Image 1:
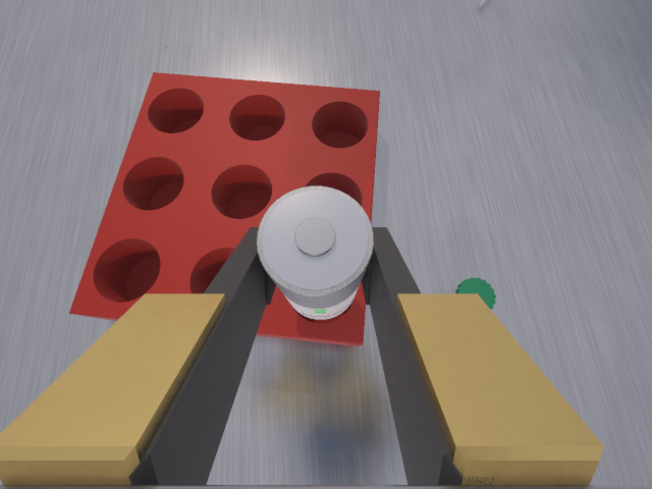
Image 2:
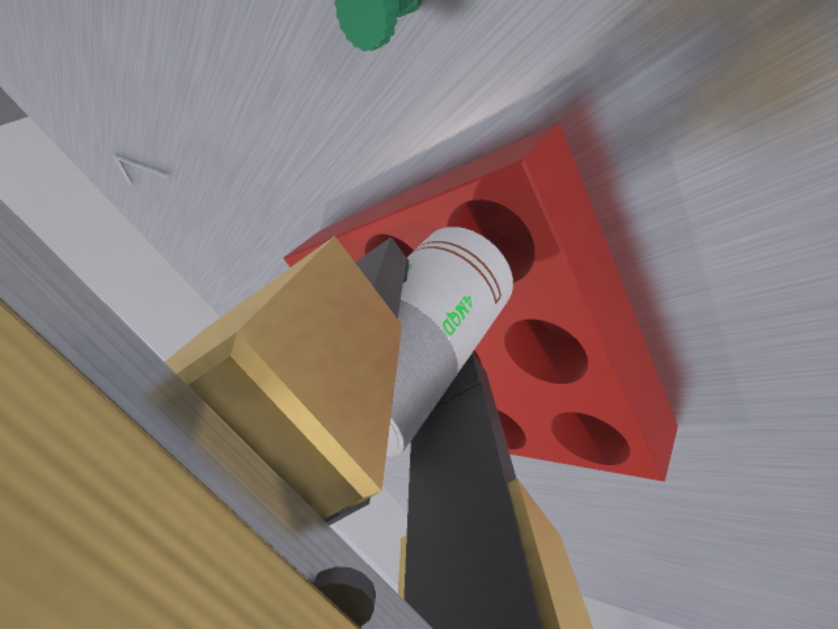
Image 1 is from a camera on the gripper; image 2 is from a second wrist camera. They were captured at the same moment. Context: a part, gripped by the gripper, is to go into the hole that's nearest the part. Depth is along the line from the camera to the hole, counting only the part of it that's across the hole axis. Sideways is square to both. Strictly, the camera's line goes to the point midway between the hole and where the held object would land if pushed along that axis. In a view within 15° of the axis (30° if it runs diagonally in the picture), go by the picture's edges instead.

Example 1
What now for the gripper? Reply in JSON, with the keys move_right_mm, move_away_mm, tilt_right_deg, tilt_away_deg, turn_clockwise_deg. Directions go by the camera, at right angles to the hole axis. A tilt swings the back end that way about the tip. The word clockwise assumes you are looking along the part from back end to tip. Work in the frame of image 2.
{"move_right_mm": -0.1, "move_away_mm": 0.4, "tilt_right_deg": 0, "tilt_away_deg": 0, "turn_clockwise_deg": 0}
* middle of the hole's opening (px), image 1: (321, 289)
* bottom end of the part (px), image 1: (320, 282)
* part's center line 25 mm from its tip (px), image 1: (319, 269)
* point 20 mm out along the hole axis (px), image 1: (320, 280)
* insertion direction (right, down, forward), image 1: [0.00, 0.32, 0.95]
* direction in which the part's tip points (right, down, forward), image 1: [0.00, 0.32, 0.95]
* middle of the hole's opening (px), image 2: (488, 244)
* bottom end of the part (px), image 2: (466, 271)
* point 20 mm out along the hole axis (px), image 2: (461, 276)
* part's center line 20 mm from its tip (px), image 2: (434, 308)
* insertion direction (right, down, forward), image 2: [0.53, -0.61, 0.58]
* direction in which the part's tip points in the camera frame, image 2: [0.53, -0.61, 0.58]
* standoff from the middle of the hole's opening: 17.2 mm
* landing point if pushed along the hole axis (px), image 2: (489, 244)
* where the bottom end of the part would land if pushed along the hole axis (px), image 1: (321, 290)
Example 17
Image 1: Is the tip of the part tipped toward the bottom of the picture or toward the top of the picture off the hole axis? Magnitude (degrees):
0 degrees
